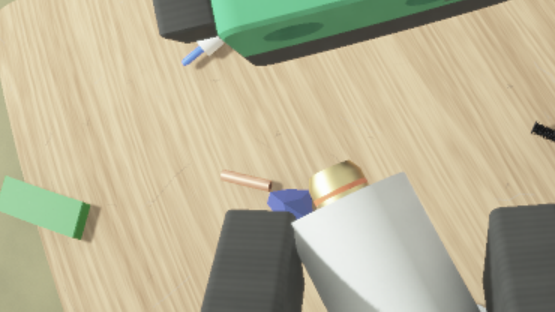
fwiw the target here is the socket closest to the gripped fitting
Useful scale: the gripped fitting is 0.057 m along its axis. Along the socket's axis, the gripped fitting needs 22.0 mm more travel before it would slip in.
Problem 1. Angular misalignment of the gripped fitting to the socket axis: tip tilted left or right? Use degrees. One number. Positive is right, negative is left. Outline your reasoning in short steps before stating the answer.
Tip at (329, 169)
20 mm back along its center line: (390, 287)
If it were straight, that would be at (364, 295)
The difference has a component of 27.3 px right
At about 6.86 px/mm, that's 27.3 / 6.86 = 4.0 mm
Its rear end leans asin(4.0 / 20) = 12° that way, so its tip points left
So: -12
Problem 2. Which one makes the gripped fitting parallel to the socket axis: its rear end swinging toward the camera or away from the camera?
Away
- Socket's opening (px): (293, 32)
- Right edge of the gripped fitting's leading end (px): (349, 160)
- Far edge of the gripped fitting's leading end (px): (330, 171)
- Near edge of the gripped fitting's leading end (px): (328, 167)
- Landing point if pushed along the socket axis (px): (294, 31)
